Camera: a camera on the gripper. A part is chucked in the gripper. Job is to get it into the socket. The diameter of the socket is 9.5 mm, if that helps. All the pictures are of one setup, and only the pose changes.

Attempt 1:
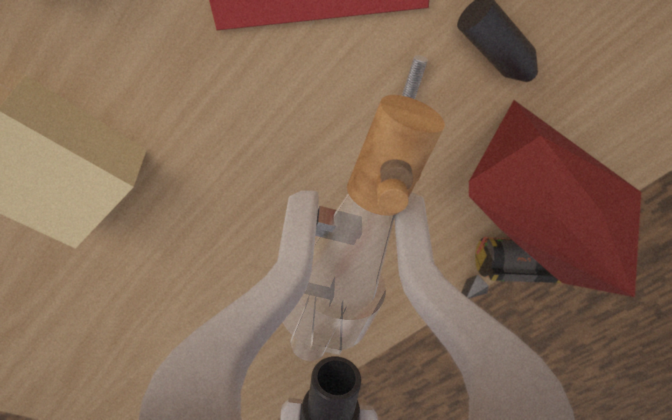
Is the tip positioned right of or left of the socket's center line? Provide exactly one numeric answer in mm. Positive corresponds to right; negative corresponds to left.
-8
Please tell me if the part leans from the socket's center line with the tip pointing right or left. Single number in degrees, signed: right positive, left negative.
-11
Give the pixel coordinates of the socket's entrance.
(336, 377)
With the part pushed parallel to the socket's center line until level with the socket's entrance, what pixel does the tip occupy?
(304, 374)

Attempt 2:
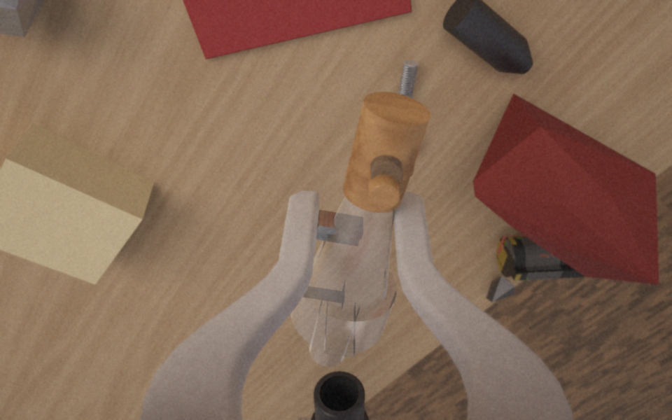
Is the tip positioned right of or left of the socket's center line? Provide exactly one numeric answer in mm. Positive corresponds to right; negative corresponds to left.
-3
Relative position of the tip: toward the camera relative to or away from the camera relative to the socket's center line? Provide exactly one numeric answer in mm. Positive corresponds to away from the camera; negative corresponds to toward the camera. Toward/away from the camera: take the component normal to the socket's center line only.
3
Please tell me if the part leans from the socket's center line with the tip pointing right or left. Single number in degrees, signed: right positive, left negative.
-12
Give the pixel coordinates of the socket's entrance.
(339, 392)
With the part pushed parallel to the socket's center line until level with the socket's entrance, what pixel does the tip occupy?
(328, 382)

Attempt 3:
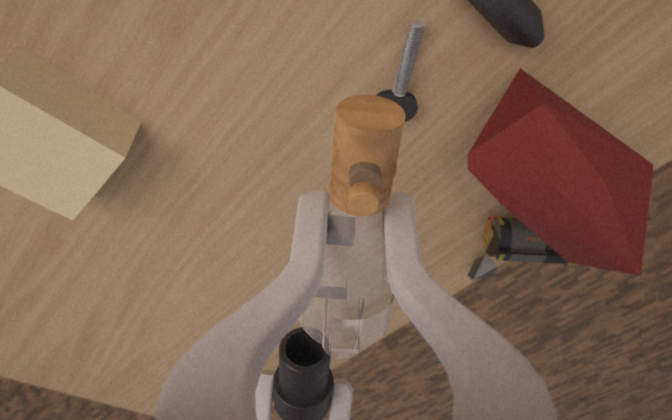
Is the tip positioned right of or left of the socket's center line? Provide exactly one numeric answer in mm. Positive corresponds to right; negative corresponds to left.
8
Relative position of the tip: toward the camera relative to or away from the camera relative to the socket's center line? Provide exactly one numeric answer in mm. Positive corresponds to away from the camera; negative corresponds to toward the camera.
1
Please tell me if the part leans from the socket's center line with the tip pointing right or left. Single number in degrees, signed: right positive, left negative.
0
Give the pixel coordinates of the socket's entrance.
(305, 348)
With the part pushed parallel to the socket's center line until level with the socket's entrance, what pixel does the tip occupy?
(338, 348)

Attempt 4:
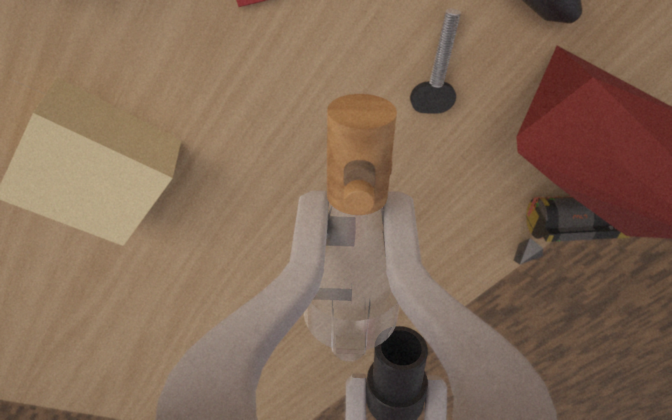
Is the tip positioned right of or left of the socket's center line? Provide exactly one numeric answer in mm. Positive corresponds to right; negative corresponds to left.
-12
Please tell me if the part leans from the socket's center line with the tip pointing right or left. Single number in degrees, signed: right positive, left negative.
-2
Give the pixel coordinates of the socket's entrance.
(401, 347)
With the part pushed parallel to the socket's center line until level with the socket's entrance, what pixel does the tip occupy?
(348, 347)

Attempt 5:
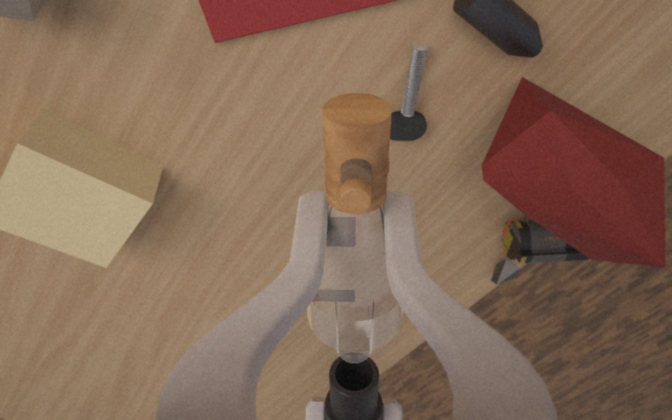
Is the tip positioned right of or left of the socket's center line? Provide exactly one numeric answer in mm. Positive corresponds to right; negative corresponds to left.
0
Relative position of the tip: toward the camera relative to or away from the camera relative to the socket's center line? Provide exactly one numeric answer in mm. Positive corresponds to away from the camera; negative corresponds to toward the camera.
0
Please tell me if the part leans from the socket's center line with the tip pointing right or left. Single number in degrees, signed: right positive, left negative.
0
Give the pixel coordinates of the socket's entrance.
(354, 373)
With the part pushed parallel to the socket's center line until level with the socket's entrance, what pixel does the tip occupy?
(354, 373)

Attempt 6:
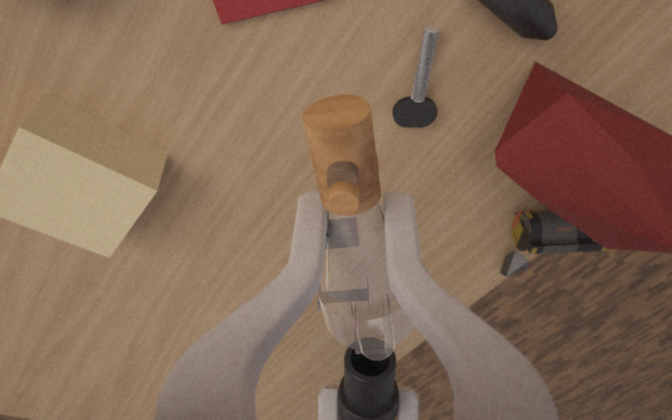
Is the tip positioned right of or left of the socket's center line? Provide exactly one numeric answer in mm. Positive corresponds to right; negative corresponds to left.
2
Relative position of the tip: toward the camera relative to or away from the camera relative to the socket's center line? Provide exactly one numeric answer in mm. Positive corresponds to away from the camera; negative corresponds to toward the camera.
1
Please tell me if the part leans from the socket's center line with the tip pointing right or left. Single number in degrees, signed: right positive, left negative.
8
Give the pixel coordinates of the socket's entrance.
(370, 358)
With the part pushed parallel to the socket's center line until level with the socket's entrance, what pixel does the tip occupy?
(376, 355)

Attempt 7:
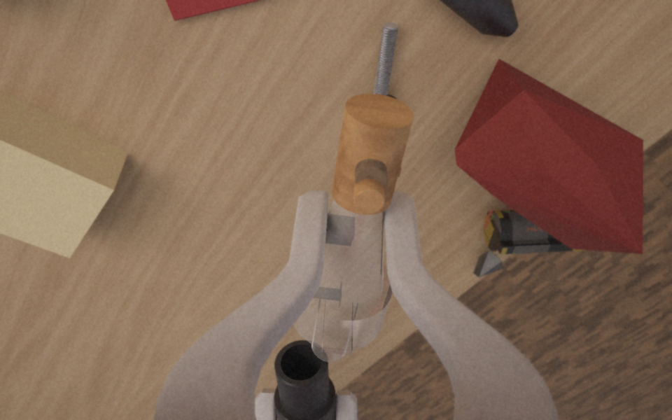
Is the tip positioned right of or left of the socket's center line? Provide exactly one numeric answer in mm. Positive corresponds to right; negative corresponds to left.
7
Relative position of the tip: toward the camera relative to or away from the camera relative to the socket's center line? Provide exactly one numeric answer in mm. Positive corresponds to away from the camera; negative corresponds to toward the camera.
2
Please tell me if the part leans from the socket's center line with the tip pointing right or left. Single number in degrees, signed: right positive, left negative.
-9
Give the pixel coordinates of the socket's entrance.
(301, 361)
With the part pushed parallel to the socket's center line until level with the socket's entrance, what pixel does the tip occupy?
(329, 351)

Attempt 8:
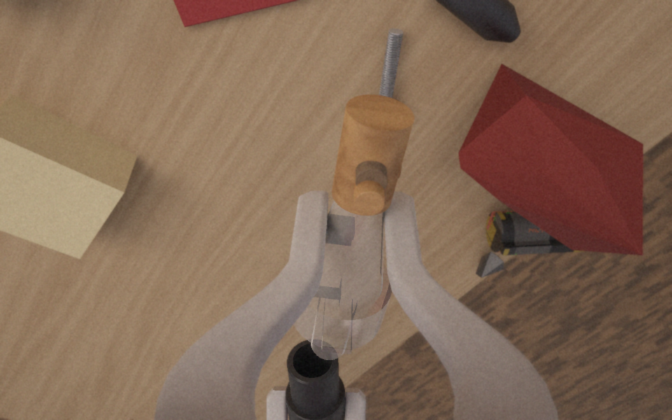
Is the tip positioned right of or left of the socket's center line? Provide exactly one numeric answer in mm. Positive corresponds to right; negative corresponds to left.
4
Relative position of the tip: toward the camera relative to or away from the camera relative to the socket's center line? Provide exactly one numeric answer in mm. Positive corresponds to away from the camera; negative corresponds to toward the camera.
1
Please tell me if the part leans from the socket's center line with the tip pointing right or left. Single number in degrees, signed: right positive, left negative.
-9
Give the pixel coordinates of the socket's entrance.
(312, 360)
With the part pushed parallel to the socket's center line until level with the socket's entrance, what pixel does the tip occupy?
(328, 356)
